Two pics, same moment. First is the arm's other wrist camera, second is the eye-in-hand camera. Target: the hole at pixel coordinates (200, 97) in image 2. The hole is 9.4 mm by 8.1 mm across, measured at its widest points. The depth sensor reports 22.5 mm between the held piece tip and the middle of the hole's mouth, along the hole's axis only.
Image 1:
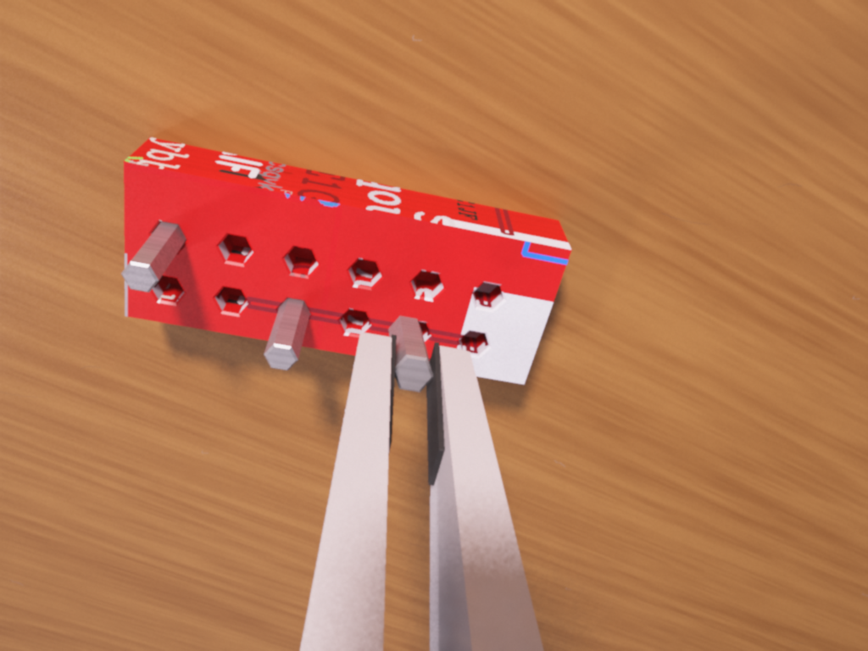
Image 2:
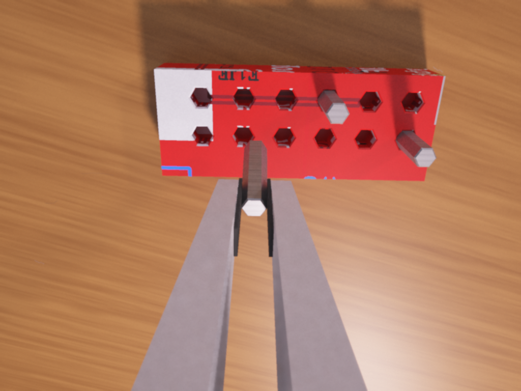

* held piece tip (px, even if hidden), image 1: (405, 331)
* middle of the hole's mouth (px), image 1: (474, 344)
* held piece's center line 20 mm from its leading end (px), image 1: (409, 354)
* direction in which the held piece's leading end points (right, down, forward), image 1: [-0.08, -0.26, 0.96]
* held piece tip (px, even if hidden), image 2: (255, 148)
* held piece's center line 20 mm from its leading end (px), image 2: (254, 180)
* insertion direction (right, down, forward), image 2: [0.00, -0.42, 0.91]
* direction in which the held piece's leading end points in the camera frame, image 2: [0.01, -0.66, 0.75]
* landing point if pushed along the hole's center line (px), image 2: (255, 132)
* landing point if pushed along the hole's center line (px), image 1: (406, 288)
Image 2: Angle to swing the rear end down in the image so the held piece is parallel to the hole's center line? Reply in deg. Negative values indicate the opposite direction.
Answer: -17
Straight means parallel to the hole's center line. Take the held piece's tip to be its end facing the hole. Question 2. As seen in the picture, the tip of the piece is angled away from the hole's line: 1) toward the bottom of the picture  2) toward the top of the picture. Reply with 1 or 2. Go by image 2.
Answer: 2
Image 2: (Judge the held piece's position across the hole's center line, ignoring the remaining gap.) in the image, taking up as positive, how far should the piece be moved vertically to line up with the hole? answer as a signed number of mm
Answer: +15 mm
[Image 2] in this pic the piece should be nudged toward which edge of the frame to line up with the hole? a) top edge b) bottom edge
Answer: a
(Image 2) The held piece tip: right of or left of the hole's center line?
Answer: right
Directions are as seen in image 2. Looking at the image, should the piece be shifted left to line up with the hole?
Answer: Yes
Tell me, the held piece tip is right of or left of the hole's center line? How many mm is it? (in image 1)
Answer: 19 mm left
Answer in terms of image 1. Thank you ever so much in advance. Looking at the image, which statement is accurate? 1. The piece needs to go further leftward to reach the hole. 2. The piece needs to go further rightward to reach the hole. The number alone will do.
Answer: 2
